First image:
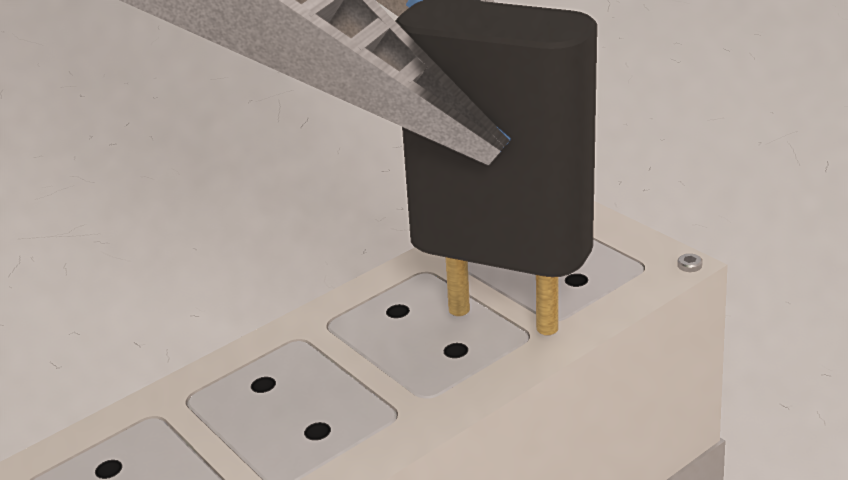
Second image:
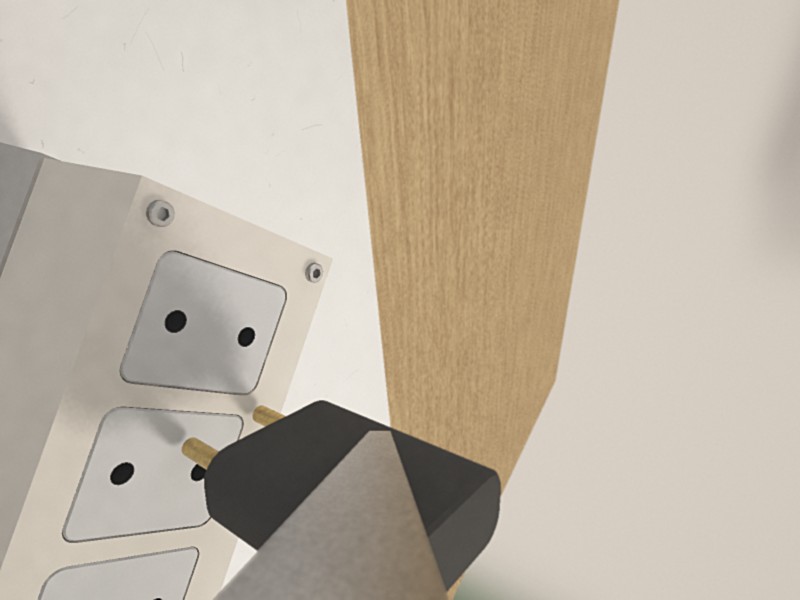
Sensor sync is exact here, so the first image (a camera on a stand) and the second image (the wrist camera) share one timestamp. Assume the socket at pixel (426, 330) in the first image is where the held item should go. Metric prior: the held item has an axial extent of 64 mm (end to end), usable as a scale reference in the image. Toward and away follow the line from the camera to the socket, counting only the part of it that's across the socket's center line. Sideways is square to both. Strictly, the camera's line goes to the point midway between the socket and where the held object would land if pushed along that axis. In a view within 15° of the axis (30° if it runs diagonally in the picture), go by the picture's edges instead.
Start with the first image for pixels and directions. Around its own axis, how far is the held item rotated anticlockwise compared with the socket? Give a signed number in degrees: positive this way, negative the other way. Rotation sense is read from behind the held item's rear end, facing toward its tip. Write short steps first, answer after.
Across its tip, its midline runs from x=449, y=309 to x=557, y=332
Matched to the socket, that would run from x=465, y=297 to x=542, y=346
So it's rolled about 27° anticlockwise
Answer: +27

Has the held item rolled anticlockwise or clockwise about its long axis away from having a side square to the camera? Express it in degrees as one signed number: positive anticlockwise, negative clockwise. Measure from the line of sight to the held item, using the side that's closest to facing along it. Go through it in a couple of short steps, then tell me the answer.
Across its tip, its midline runs from x=449, y=309 to x=557, y=332
Square to the camera, that would run from x=445, y=322 to x=560, y=319
So it's rolled about 23° clockwise
Answer: -23

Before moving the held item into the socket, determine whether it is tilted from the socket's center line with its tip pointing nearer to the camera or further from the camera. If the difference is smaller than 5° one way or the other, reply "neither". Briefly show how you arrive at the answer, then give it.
Tip at x=502, y=321
50 mm back along its center line: x=496, y=92
If it were straight, that would be at x=484, y=96
The difference has a component of 2.7 px further from the camera
At about 2.45 px/mm, that's 2.7 / 2.45 = 1.1 mm
Its rear end leans asin(1.1 / 50) = 1° that way, so its tip points nearer to the camera
Answer: neither

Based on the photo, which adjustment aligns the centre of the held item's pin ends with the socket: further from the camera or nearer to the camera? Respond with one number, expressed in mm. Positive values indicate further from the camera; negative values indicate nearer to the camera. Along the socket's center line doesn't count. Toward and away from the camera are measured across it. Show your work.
The first image: tip at x=502, y=321, socket at x=426, y=330
The second image: tip at x=225, y=428, socket at x=163, y=472
Let g be the gap along the axis, d the offset away from the first image's camera, and s the offset to the right in the first image
s ≈ 15.6 mm
In the first image it looks -0.1 mm out along the axis: 0.8 g + 0.6 d - 0.02 s = -0.1
In the second image it looks 3.8 mm out along the axis: 0.65 g - 0.76 d + 0.06 s = 3.8
Solving: g = 1.9 mm, d = -2.2 mm
Answer: +2.2

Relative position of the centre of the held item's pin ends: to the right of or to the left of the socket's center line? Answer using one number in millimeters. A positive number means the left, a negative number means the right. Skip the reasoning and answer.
-15.6

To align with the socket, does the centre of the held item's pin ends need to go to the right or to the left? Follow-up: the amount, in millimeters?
15.6 mm left

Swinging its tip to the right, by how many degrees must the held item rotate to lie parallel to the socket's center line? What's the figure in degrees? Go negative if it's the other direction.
+3

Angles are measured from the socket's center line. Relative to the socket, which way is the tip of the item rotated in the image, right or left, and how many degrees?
Left, 3 degrees
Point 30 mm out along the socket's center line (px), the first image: x=410, y=204
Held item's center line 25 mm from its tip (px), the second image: x=296, y=466
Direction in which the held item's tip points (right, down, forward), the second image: [-0.79, -0.18, 0.59]
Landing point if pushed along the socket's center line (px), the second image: x=221, y=425
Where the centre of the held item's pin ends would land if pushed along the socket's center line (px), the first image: x=503, y=328
